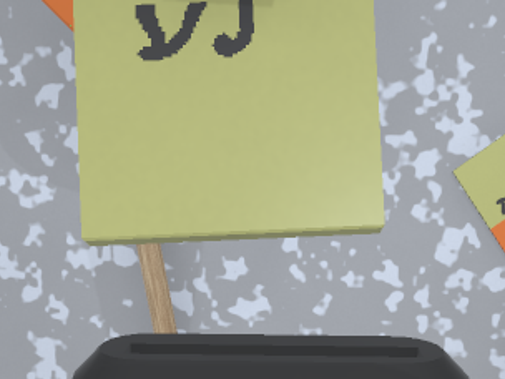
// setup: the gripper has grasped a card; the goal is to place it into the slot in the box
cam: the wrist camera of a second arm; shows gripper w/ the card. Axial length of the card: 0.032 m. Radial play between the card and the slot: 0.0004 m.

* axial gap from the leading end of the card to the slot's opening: 9 mm

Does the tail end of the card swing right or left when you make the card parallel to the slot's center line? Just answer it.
right

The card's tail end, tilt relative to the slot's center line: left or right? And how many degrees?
2.6° left
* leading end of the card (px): [234, 237]
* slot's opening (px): [273, 350]
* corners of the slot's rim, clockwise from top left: [130, 343], [418, 347], [424, 357], [123, 353]
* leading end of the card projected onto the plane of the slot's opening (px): [235, 347]

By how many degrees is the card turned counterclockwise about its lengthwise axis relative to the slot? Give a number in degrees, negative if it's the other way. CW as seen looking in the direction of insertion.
1.4

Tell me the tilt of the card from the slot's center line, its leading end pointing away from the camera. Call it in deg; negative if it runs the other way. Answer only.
-23.4

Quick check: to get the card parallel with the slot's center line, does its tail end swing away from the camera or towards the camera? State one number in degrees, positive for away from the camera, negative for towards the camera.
-23.4
